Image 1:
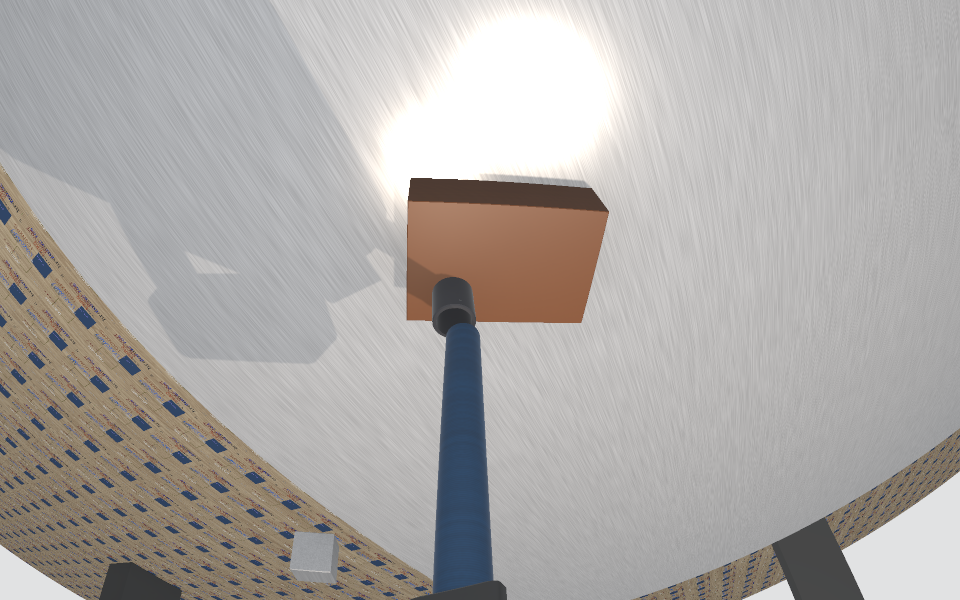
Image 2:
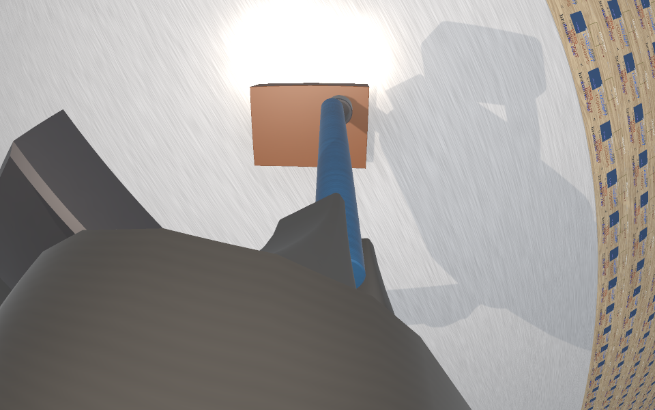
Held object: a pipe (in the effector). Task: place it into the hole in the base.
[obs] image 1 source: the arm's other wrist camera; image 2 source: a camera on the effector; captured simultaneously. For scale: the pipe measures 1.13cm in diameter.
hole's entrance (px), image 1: (454, 322)
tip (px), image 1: (463, 337)
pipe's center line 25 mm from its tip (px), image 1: (462, 382)
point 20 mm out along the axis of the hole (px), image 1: (457, 362)
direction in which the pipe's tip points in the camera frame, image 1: [-0.03, -0.45, 0.89]
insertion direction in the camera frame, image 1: [-0.09, -0.58, 0.81]
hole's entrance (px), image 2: (338, 112)
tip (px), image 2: (332, 108)
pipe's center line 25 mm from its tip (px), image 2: (332, 125)
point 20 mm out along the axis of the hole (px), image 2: (336, 119)
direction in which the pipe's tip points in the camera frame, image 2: [0.00, -0.56, 0.83]
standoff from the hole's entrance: 4.8 mm
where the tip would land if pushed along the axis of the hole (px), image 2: (332, 107)
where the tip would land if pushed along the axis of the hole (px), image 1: (462, 328)
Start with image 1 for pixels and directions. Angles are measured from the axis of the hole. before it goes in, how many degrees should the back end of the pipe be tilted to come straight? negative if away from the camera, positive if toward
-9°
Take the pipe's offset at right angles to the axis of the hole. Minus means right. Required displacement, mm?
2.5 mm
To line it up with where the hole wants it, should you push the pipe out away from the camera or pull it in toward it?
Pull in
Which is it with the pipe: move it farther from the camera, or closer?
Move it closer to the camera, 3.0 mm.
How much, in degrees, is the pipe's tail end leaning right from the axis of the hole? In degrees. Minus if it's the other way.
-3
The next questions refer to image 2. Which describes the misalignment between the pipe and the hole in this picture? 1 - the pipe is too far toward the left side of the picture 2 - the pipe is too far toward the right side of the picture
1
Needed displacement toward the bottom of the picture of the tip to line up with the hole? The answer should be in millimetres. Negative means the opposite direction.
2.7
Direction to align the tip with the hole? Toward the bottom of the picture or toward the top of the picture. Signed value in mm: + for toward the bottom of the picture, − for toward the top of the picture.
2.7
